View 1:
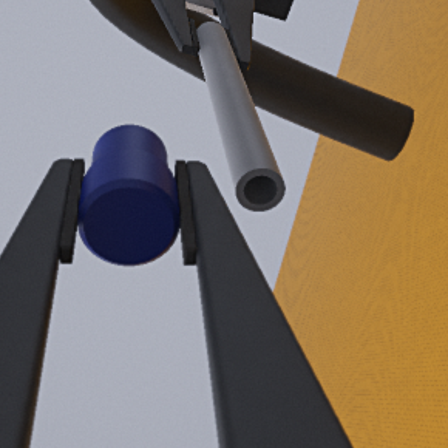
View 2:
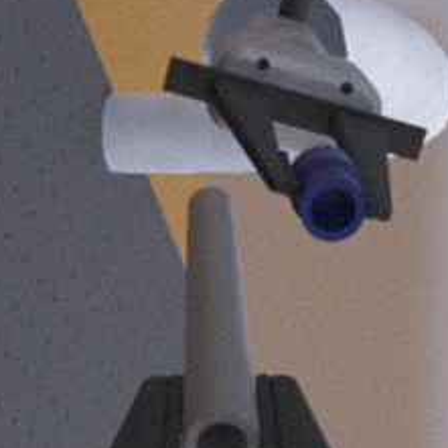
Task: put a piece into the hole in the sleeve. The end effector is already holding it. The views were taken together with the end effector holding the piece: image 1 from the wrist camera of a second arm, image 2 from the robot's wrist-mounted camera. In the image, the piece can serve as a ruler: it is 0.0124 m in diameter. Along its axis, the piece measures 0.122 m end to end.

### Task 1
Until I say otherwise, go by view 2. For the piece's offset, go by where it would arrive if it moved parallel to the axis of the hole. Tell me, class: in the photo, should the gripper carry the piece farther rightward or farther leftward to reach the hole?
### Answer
It should carry it farther rightward.
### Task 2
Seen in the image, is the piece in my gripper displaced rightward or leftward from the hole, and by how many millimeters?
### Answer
Leftward, 32.6 mm
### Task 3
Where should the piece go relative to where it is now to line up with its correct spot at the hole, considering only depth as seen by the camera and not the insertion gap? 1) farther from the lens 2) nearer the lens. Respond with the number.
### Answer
1
